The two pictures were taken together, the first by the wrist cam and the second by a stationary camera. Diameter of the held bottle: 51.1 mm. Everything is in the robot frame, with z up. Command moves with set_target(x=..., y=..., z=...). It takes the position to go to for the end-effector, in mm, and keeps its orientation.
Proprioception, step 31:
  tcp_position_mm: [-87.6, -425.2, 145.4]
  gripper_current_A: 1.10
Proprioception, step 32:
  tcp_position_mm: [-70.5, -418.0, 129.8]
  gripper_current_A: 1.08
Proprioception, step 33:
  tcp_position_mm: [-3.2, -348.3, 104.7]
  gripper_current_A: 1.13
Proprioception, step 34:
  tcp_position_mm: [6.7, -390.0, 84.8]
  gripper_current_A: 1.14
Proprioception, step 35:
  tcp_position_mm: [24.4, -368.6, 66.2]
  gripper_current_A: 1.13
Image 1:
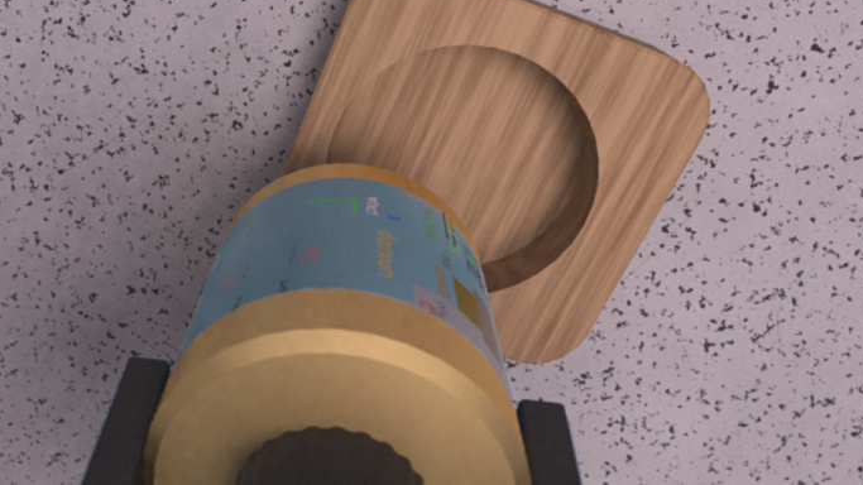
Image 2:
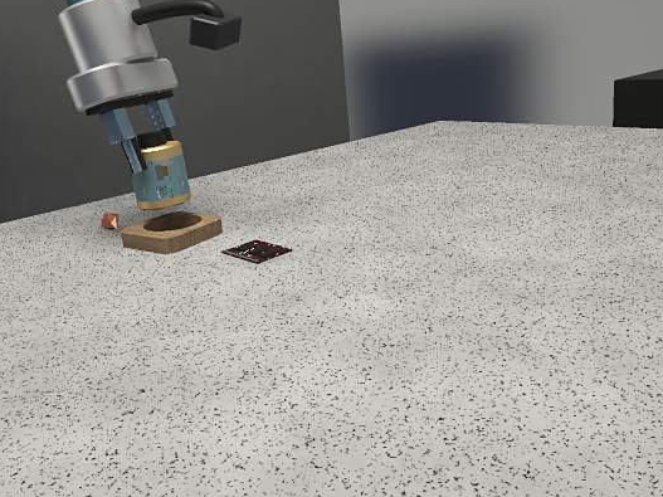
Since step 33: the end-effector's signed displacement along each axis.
[27.6, -20.3, -38.5]

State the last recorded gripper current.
1.13 A
